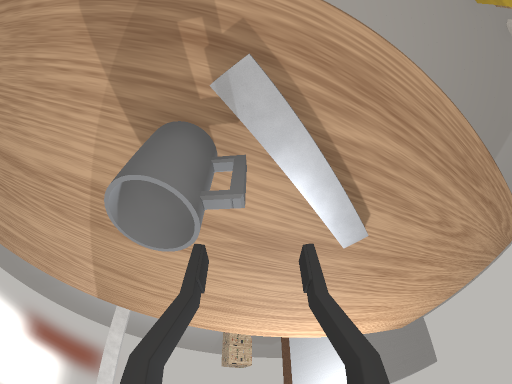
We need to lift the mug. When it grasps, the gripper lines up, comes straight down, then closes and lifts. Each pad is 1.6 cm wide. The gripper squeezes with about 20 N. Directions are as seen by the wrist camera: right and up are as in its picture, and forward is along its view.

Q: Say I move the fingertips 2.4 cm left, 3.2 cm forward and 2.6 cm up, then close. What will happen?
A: It's held firmly, and lifts cleanly.

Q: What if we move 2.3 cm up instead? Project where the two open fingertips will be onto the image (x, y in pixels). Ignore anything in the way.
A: (206, 211) and (301, 211)

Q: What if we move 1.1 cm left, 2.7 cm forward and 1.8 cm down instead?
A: (201, 266) and (276, 267)
